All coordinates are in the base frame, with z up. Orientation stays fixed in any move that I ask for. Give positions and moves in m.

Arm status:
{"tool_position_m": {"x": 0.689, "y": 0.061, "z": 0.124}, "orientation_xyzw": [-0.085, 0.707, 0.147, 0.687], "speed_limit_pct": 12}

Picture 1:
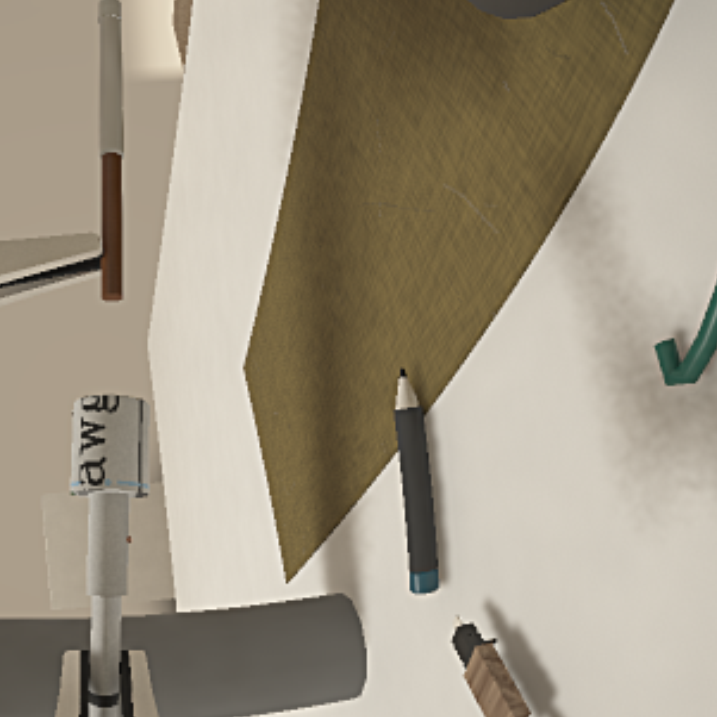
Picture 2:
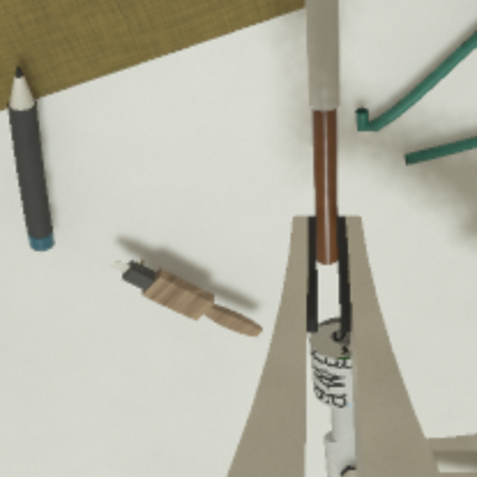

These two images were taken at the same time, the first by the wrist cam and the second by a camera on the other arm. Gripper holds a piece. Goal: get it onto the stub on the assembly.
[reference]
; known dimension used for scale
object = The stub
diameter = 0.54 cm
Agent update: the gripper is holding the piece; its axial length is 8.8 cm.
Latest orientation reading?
[-0.085, 0.707, 0.147, 0.687]
